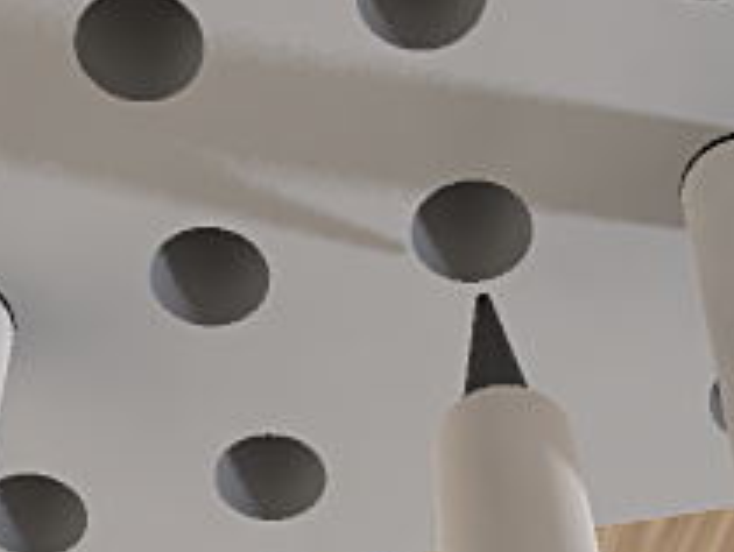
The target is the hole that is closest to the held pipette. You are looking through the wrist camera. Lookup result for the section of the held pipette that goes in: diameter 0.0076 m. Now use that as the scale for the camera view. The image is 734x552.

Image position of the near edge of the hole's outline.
x=468, y=179
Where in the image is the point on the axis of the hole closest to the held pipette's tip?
x=474, y=272
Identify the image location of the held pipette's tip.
x=483, y=300
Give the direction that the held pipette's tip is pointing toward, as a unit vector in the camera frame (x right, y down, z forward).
[0.00, -0.43, 0.90]
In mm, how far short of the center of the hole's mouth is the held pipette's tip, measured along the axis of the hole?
6.9 mm
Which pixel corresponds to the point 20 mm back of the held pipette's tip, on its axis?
x=494, y=380
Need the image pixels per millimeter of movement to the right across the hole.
10.3
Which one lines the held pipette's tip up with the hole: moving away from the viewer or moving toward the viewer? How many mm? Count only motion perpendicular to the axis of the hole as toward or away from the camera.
3.3 mm toward
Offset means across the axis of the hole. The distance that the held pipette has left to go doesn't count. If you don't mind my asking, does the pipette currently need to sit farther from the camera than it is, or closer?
closer
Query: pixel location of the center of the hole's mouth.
x=471, y=232
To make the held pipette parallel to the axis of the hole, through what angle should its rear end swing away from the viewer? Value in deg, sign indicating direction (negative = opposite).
14
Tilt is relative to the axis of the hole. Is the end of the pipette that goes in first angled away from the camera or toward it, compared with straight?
away
